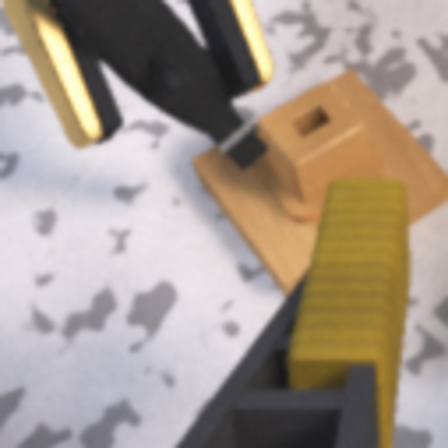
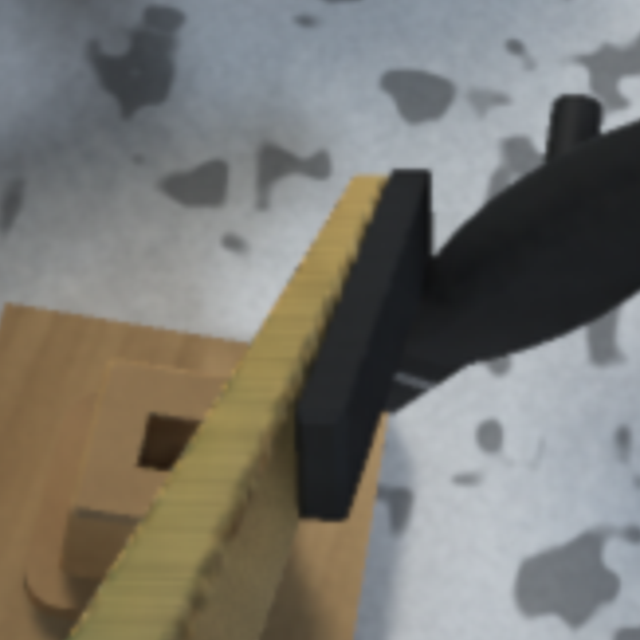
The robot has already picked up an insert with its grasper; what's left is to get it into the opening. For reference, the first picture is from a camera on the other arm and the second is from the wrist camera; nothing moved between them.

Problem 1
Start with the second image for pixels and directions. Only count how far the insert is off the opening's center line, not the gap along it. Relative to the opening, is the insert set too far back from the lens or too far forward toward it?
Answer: Too far back from the lens, 4.6 mm.

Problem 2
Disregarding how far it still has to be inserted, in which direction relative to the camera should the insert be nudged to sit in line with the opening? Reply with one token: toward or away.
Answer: toward

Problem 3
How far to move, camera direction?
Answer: 4.6 mm toward the camera.

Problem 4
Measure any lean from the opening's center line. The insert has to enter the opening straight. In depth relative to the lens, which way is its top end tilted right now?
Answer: Toward the lens

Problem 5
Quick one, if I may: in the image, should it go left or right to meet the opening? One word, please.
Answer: left

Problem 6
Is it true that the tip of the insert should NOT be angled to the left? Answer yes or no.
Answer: yes
